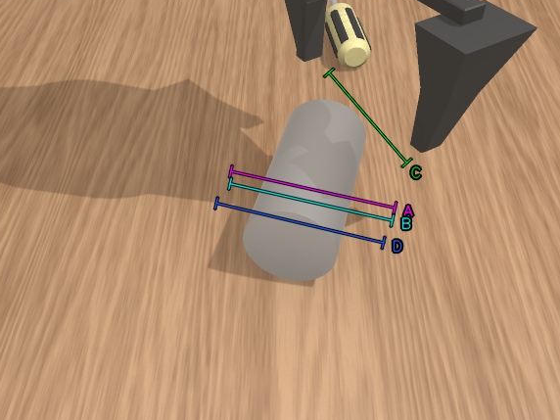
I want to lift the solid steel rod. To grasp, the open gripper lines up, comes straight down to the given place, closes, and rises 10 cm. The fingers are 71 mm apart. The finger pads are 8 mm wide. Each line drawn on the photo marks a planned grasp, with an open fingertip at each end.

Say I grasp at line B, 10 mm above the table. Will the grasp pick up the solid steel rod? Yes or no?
Yes
